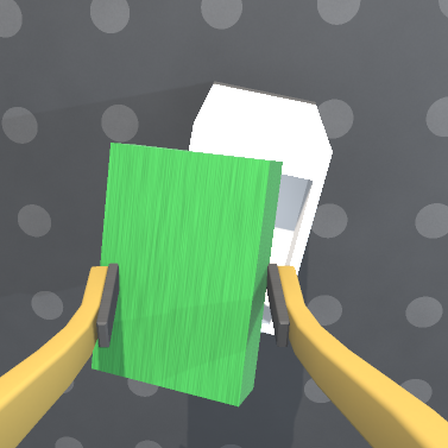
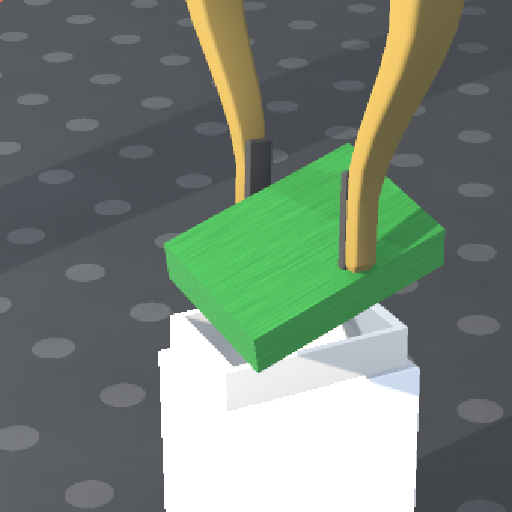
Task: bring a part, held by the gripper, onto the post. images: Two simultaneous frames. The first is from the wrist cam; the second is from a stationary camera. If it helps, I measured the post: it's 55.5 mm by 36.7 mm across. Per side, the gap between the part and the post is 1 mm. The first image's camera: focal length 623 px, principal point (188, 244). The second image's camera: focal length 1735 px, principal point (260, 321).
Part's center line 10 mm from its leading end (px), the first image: (179, 270)
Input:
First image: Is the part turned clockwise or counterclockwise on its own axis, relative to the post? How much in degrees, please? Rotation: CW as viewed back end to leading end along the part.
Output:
Counterclockwise, 8°
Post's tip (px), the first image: (239, 245)
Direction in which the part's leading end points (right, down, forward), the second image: [0.07, 0.65, 0.76]
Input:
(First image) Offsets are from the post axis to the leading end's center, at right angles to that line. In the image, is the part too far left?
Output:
Yes
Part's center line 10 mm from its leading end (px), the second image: (304, 246)
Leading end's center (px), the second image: (306, 271)
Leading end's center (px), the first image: (193, 264)
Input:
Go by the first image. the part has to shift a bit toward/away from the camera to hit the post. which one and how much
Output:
away, 1.0 mm
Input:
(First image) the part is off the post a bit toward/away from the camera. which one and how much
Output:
toward, 1.0 mm
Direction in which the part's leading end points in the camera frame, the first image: [0.36, -0.11, 0.92]
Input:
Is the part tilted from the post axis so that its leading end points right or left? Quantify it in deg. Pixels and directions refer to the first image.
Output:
Right, 17°
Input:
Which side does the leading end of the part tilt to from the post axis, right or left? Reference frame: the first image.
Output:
Right
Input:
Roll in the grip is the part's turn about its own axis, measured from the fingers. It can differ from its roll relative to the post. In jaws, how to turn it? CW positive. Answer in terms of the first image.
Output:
-7°
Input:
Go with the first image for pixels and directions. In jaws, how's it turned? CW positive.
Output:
+7°
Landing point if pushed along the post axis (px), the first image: (201, 235)
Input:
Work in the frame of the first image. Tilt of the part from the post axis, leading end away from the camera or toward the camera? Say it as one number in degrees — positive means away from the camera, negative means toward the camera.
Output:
14
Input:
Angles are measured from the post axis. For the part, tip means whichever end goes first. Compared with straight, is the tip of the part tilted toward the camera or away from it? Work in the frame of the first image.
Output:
The tip is tilted 14° away from the camera.
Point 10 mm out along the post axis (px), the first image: (237, 259)
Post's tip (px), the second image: (287, 321)
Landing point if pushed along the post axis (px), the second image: (305, 340)
